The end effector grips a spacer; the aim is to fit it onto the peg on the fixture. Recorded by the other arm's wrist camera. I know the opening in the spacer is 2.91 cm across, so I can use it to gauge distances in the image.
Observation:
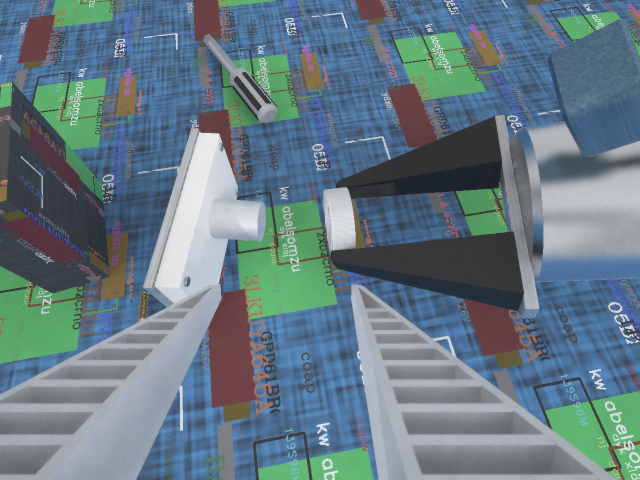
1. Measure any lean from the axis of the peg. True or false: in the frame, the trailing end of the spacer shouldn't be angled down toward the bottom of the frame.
False
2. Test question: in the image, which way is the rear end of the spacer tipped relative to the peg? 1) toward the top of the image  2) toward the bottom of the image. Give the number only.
1
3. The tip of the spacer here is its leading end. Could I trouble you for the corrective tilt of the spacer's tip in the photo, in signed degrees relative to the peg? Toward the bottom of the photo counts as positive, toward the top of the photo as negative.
-10.4°
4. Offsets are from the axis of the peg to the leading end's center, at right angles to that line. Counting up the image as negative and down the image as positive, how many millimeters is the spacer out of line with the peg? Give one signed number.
-2 mm
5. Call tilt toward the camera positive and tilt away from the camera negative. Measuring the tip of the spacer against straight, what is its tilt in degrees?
+6.5°
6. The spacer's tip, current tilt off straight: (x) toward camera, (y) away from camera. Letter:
x
